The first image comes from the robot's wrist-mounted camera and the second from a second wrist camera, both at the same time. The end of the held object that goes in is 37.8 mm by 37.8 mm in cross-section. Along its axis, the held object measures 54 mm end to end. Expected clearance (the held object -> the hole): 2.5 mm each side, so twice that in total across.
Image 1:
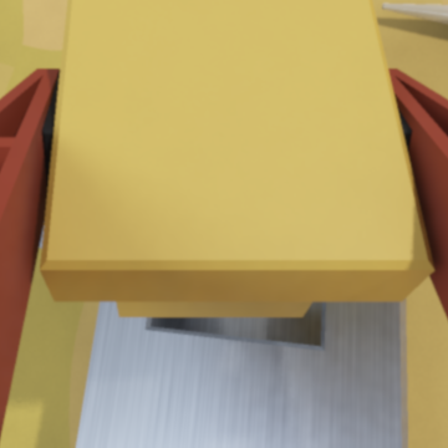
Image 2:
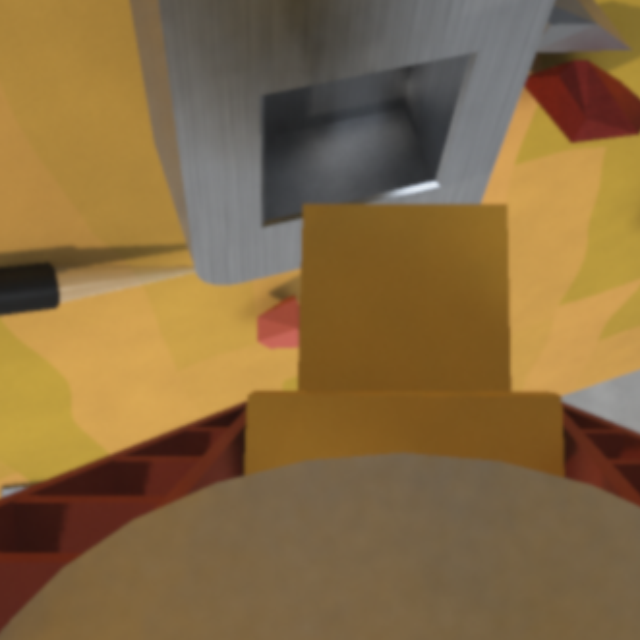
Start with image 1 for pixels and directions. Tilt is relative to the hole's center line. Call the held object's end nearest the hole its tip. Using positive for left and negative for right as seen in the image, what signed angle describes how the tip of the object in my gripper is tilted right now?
20°

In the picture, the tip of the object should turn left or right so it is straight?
right

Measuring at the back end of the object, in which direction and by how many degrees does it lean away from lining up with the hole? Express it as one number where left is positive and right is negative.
-20°

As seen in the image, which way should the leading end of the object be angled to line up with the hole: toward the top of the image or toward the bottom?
top

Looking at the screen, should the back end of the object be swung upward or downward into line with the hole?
downward

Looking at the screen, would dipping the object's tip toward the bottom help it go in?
No

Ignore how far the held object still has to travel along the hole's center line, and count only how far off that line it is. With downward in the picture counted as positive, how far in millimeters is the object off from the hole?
+1.9 mm

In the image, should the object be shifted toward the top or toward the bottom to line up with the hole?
Toward the top

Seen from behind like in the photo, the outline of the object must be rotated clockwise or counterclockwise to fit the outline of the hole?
clockwise

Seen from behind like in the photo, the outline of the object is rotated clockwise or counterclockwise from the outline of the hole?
counterclockwise
